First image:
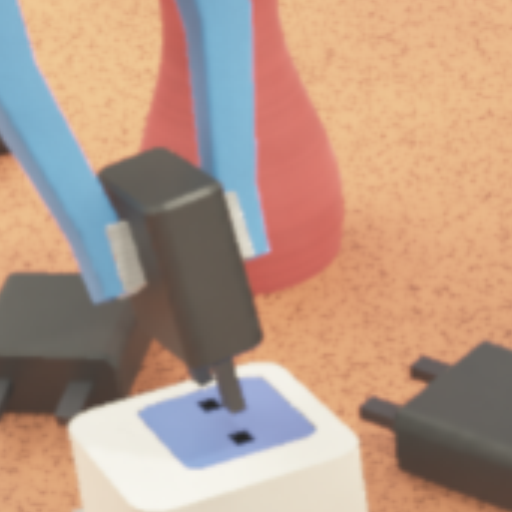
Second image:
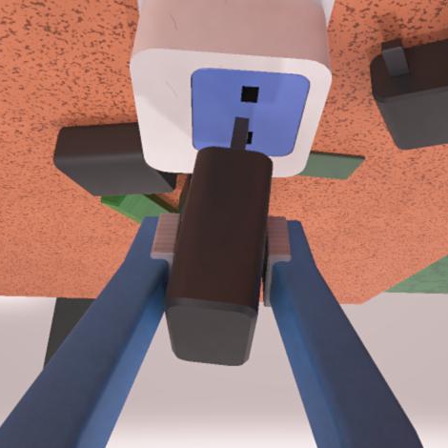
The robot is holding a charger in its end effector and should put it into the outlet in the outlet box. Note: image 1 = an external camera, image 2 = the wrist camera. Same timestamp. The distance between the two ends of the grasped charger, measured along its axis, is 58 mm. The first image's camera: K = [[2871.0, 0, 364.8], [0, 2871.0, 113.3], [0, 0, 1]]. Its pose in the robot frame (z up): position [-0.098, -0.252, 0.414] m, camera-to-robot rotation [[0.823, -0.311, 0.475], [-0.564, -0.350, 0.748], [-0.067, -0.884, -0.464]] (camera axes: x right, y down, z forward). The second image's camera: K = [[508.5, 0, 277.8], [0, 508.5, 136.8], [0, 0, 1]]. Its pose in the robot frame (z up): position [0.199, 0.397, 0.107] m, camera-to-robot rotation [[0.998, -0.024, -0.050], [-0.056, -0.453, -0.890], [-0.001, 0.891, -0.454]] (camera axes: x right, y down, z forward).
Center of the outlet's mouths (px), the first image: (225, 421)
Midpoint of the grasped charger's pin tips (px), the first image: (219, 395)
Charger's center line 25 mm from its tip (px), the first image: (192, 302)
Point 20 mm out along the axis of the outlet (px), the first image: (213, 346)
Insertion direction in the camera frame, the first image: [0.13, 0.93, 0.34]
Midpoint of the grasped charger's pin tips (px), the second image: (240, 146)
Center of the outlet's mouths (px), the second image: (247, 117)
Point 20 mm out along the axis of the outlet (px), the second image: (245, 172)
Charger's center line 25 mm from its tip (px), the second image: (229, 217)
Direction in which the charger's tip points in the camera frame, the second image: [0.08, -0.77, 0.63]
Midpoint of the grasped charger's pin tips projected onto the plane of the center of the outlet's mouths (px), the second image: (240, 123)
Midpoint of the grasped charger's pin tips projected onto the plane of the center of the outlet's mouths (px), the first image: (224, 428)
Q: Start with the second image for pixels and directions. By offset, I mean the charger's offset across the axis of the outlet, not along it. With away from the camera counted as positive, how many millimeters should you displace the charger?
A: -3.4 mm
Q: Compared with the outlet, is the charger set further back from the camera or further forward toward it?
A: Further back
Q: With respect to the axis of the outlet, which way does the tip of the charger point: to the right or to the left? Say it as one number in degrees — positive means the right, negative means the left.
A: 6
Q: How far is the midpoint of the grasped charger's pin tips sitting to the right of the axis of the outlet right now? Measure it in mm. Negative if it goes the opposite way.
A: -1.8
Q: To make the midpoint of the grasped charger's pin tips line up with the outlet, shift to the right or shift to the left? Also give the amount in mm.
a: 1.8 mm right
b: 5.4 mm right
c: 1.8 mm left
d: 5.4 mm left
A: a
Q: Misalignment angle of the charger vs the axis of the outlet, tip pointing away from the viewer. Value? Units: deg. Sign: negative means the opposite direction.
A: 3
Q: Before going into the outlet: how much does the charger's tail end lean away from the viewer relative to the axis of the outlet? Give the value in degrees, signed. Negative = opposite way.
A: -3
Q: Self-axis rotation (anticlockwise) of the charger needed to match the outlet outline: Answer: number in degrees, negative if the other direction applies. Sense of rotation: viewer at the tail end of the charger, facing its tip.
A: -1
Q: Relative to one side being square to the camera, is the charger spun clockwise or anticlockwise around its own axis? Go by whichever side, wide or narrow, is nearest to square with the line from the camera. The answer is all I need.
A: Anticlockwise
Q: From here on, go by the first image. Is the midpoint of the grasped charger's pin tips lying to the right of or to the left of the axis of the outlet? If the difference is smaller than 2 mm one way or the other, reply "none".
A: none
